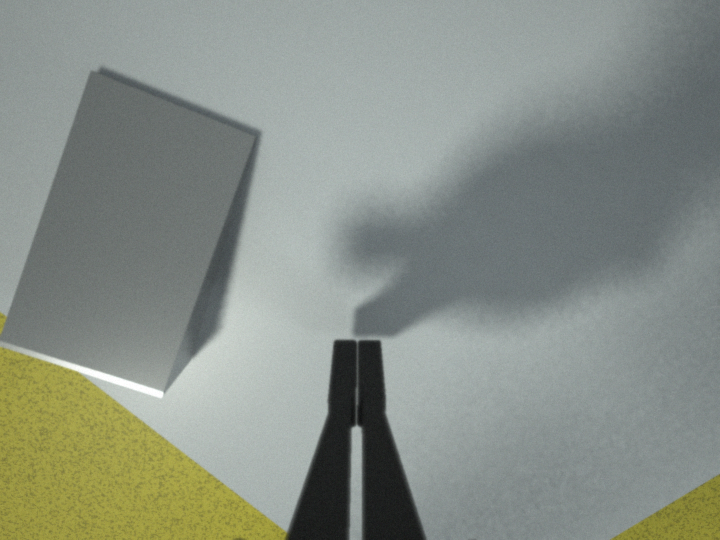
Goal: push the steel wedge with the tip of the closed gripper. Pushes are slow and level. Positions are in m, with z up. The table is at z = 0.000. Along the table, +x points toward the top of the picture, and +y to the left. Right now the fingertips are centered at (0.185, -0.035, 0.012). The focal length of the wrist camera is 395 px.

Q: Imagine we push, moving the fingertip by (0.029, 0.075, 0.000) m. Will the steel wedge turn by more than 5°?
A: No.

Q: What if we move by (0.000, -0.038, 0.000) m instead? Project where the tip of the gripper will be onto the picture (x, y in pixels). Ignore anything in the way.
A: (467, 352)
